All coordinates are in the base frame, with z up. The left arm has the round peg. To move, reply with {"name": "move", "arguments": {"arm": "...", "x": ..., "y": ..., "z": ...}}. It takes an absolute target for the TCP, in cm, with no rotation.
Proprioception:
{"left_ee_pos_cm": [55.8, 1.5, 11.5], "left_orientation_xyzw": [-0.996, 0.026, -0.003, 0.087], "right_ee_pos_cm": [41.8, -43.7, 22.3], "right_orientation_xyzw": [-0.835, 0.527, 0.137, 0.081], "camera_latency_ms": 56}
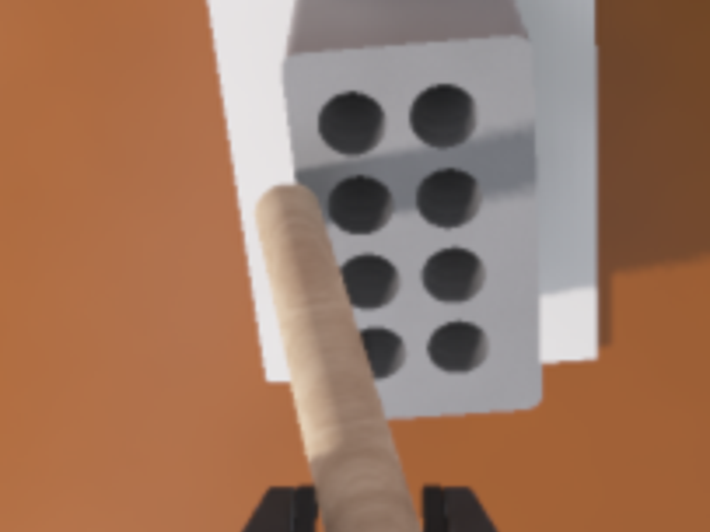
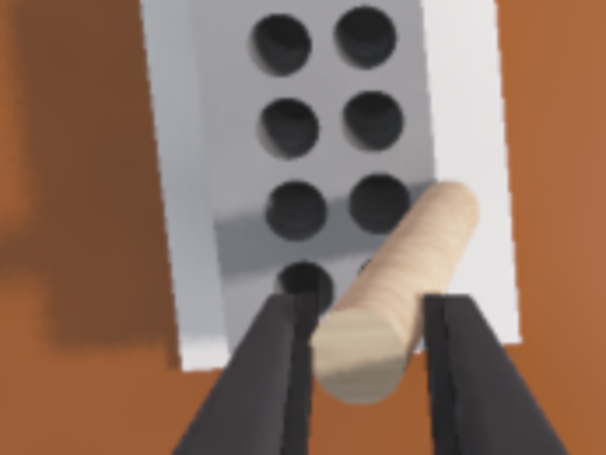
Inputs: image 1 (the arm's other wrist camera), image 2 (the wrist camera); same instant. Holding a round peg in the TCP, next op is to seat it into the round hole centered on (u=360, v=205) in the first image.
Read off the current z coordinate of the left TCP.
11.5

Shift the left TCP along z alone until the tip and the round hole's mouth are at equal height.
{"name": "move", "arguments": {"arm": "left", "x": 55.8, "y": 1.5, "z": 11.2}}
